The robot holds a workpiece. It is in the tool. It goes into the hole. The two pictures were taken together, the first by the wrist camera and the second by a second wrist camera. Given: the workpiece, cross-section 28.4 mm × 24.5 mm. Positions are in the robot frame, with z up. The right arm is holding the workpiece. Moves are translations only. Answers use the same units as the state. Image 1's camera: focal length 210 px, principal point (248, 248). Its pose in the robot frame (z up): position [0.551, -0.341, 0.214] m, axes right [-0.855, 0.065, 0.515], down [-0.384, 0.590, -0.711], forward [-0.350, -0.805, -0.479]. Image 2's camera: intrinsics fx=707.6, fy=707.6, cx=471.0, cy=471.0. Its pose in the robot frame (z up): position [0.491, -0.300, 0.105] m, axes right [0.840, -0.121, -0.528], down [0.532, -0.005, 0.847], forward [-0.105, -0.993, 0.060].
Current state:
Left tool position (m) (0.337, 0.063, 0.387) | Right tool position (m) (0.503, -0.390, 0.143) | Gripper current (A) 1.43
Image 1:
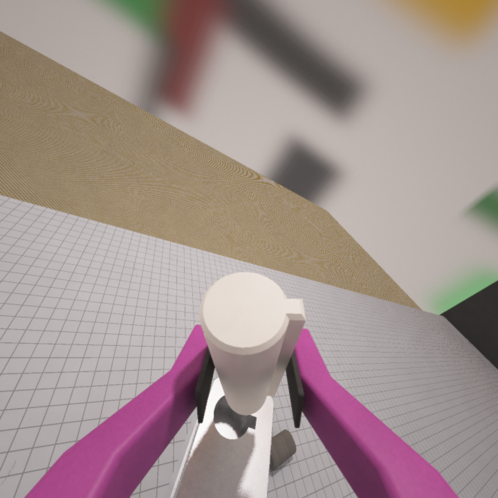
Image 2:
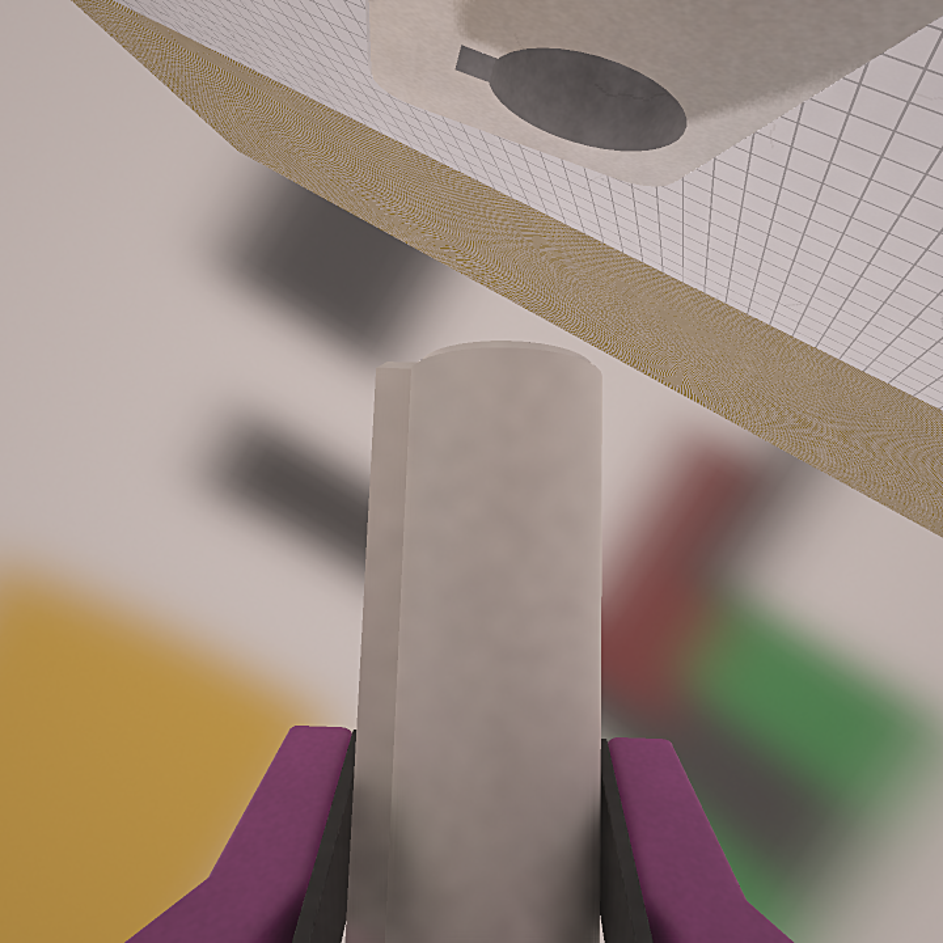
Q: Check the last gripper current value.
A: 1.43 A

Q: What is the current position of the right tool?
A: (0.503, -0.390, 0.143)

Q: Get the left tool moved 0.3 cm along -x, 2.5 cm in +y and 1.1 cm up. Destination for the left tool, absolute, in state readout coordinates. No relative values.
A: (0.334, 0.088, 0.398)

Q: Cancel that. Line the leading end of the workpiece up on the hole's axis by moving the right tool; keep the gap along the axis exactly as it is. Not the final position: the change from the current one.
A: (0.000, 0.000, 0.000)
